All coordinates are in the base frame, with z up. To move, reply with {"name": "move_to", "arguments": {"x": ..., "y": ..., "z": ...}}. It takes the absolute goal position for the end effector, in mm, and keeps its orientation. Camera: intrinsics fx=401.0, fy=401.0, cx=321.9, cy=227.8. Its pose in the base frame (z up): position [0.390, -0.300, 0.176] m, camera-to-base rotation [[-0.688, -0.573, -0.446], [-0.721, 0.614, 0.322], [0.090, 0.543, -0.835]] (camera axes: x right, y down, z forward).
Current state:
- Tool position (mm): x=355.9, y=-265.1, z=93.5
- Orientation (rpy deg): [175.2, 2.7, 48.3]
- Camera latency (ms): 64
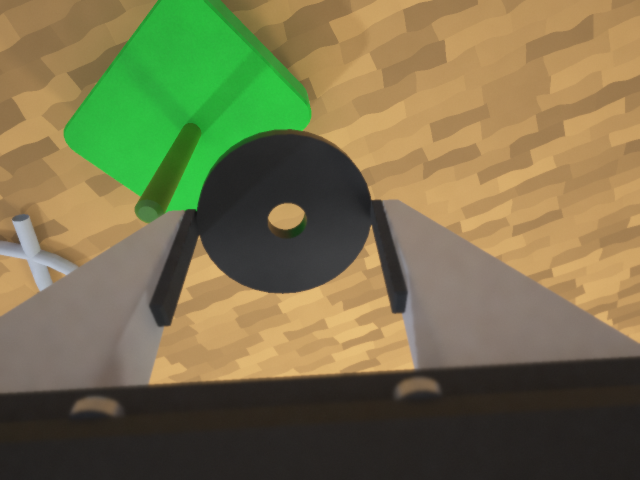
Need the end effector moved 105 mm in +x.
{"name": "move_to", "arguments": {"x": 460.9, "y": -265.1, "z": 93.5}}

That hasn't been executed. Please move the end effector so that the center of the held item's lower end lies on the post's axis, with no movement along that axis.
{"name": "move_to", "arguments": {"x": 378.7, "y": -239.1, "z": 93.5}}

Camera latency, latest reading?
64 ms
